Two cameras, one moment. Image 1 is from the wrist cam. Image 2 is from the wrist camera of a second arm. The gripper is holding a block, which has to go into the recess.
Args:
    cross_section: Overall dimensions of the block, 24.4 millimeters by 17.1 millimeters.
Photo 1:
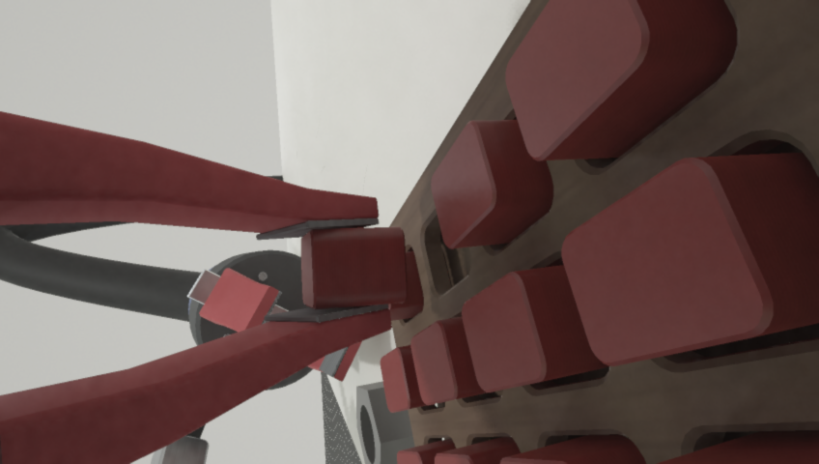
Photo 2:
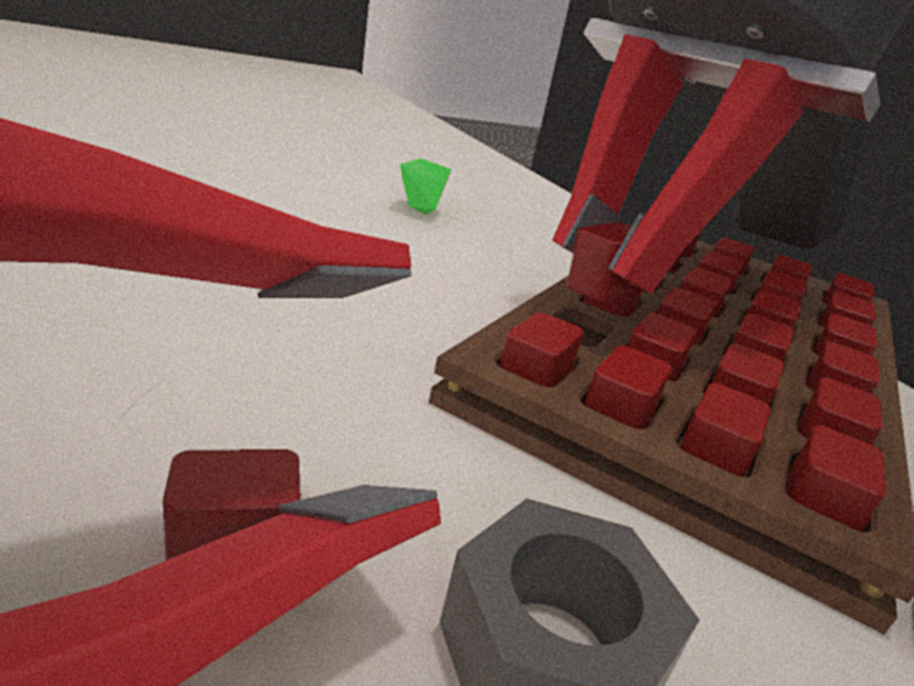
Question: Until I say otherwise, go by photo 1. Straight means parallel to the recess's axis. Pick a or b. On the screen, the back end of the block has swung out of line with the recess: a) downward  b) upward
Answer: b
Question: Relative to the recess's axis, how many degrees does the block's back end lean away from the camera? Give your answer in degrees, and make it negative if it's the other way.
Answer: 1
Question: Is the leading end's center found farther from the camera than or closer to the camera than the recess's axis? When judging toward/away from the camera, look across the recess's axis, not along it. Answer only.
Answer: Closer
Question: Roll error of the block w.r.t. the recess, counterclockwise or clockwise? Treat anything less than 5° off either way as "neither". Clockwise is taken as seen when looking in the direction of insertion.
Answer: Clockwise
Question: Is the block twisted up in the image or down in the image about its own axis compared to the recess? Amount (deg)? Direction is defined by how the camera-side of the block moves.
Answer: Down, 17°
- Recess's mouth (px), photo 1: [442, 248]
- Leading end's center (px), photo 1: [392, 265]
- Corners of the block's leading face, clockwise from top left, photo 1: [378, 236], [404, 227], [408, 300], [381, 297]
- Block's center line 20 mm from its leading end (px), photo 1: [308, 269]
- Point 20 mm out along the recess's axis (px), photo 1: [367, 256]
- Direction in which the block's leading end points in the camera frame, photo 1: [0.95, -0.03, 0.31]
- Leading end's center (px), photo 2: [603, 289]
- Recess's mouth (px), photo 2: [580, 325]
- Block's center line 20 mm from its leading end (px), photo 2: [617, 232]
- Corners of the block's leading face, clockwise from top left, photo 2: [564, 286], [604, 276], [642, 291], [602, 303]
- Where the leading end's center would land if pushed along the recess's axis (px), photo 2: [591, 327]
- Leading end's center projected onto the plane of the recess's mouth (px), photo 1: [448, 259]
